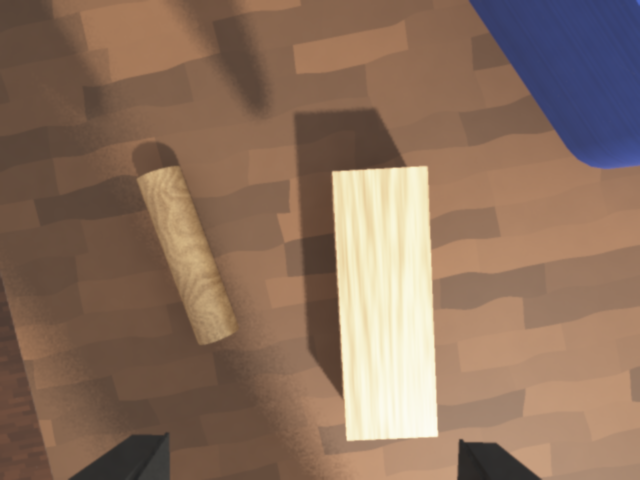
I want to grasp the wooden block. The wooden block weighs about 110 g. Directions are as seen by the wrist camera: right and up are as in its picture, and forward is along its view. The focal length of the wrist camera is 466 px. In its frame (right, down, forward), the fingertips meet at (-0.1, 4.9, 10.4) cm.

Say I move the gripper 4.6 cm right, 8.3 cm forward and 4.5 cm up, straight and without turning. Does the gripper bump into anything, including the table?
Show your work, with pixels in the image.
Path of the gripper's tip: (313, 462) to (429, 250)
Height above the table: 13.7 cm to 5.0 cm
Nothing is in the way.
Answer: No.

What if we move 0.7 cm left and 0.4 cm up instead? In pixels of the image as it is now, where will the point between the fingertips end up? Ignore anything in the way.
(282, 445)

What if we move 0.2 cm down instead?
(313, 469)

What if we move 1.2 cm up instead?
(313, 409)
